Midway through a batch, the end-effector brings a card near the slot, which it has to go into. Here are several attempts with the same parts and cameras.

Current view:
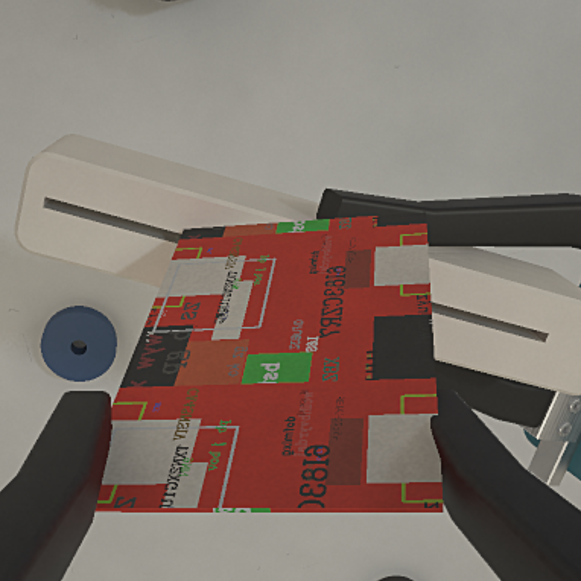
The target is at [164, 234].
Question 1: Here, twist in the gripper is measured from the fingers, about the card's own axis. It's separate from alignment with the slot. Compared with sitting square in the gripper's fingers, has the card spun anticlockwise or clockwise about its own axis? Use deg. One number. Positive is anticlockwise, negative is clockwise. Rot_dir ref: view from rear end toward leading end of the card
10
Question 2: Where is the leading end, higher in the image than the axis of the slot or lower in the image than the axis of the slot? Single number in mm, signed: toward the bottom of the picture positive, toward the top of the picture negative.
-4
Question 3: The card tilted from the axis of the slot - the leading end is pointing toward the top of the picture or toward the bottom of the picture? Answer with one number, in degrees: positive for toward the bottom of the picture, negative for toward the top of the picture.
-17
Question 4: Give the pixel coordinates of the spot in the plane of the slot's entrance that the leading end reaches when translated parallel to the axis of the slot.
[298, 216]
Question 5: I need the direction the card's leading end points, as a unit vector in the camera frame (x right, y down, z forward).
[0.14, -0.61, 0.78]

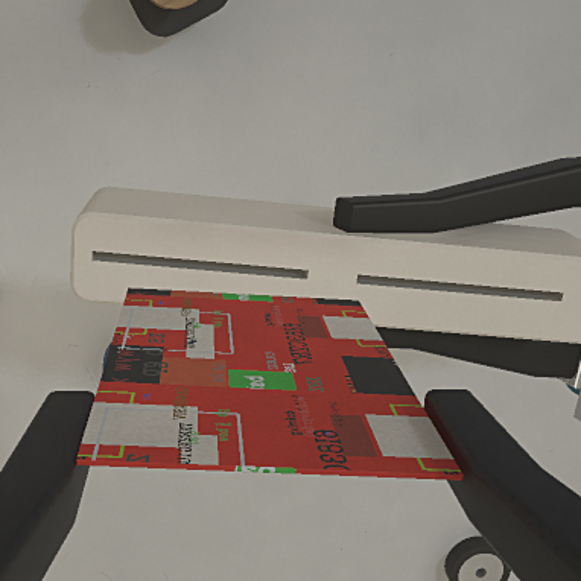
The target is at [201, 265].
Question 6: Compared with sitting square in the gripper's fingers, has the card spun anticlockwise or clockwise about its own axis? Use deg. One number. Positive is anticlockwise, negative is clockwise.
-3
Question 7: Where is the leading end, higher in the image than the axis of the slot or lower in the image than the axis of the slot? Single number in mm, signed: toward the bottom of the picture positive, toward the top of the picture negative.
2
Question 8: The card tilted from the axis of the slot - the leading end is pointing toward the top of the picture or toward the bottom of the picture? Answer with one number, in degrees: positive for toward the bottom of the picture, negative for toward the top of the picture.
0
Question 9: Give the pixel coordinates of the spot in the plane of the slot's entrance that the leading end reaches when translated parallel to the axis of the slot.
[240, 271]
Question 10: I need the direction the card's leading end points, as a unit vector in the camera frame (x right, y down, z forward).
[-0.05, -0.36, 0.93]

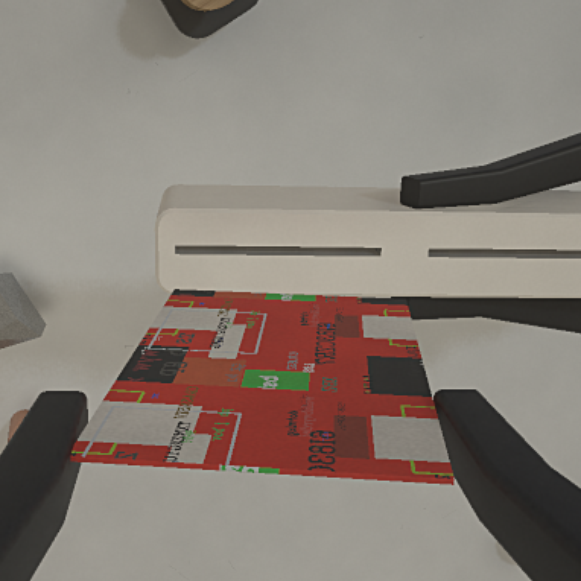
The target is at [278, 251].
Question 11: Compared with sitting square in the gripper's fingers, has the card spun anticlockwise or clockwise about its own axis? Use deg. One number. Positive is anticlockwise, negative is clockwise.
0
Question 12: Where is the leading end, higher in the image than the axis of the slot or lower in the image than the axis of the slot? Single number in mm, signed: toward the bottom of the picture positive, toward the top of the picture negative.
3
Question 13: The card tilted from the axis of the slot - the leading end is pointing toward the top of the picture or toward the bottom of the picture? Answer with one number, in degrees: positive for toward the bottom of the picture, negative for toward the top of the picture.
0
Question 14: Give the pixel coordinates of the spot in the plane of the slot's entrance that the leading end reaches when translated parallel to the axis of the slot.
[277, 261]
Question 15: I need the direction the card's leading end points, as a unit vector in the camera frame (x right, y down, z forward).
[0.10, -0.36, 0.93]

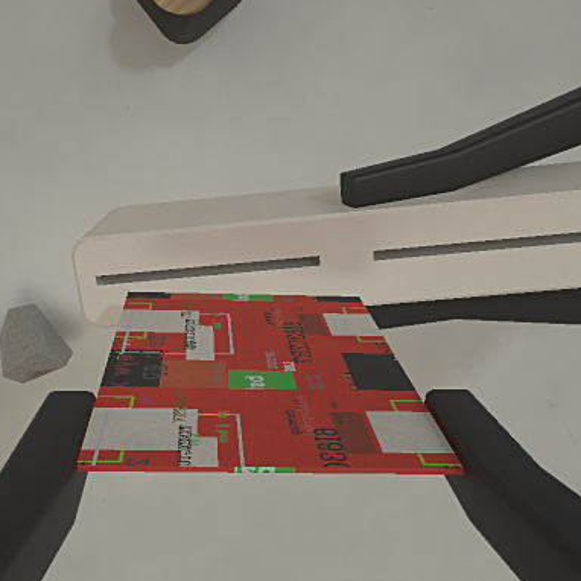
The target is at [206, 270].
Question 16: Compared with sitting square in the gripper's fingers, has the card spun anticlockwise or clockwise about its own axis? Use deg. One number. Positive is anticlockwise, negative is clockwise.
-1
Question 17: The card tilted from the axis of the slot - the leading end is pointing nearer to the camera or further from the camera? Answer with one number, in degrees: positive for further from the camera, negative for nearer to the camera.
2
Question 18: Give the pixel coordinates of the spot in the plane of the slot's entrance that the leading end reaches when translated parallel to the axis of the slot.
[247, 282]
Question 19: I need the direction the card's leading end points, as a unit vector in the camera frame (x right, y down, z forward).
[-0.05, -0.36, 0.93]

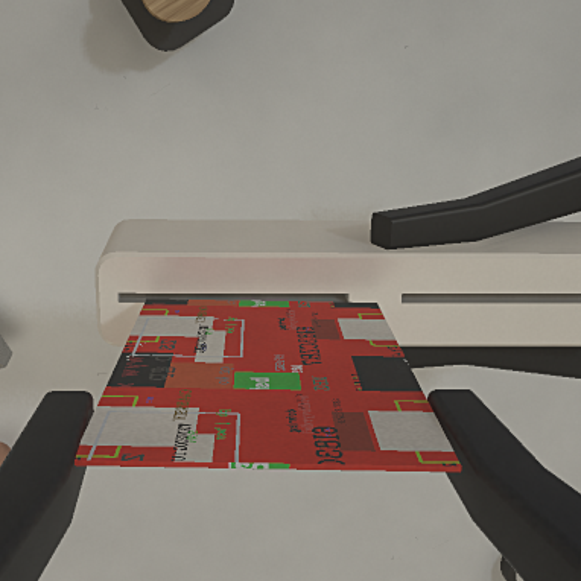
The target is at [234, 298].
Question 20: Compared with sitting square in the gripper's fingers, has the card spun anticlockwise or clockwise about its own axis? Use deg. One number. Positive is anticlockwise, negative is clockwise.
0
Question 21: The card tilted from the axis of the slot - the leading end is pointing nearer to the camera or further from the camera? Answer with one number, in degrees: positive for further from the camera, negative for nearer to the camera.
2
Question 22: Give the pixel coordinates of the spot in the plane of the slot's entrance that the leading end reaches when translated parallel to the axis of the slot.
[260, 295]
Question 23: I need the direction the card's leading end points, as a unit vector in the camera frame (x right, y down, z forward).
[0.01, -0.34, 0.94]

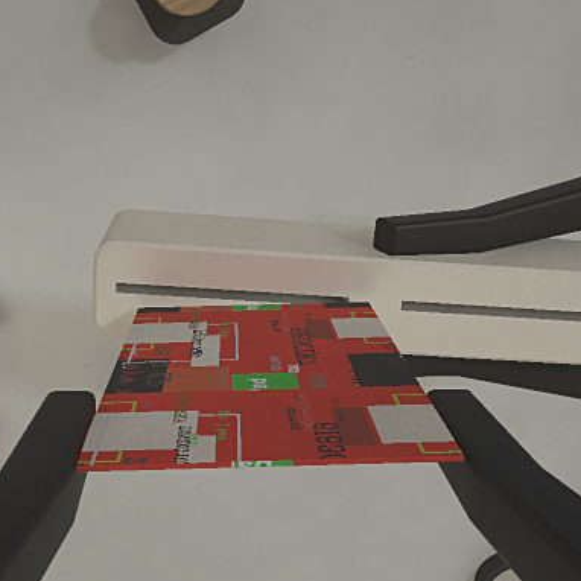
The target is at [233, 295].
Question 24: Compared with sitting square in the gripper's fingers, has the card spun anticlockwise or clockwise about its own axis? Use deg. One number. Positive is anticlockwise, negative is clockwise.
2
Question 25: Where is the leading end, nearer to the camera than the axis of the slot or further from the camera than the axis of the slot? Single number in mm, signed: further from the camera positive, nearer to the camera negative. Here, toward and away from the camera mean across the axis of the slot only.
3
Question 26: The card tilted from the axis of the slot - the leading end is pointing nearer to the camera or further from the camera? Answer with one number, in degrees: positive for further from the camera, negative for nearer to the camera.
3
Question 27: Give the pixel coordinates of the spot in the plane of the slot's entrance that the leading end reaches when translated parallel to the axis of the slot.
[252, 302]
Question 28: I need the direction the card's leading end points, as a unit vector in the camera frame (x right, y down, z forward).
[-0.02, -0.32, 0.95]
